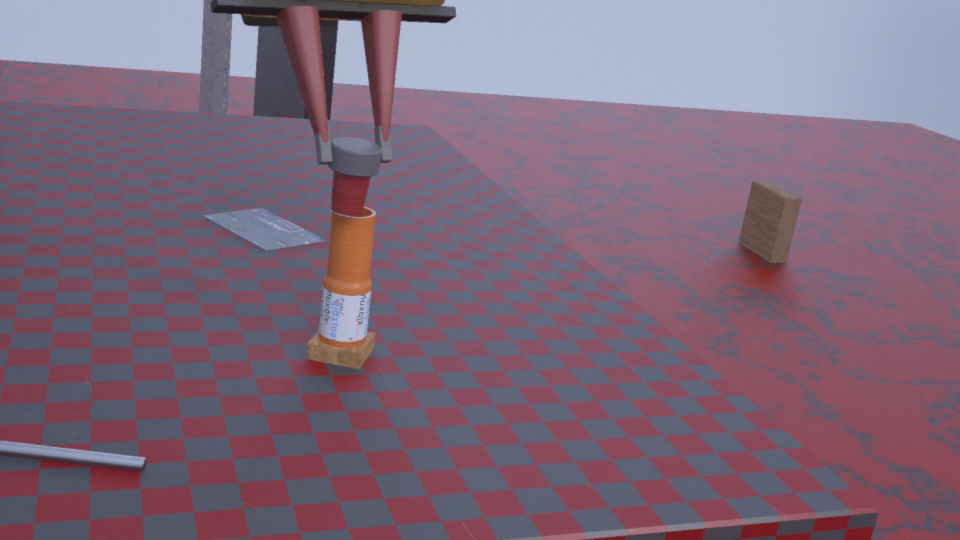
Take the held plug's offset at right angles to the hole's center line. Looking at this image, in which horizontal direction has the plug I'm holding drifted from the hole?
To the left.
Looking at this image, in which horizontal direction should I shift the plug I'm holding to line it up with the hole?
To the right.
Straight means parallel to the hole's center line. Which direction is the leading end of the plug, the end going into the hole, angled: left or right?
left
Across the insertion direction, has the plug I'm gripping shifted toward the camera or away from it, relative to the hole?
It has shifted toward the camera.
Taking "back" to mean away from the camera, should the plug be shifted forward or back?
back
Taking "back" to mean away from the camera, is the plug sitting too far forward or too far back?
too far forward
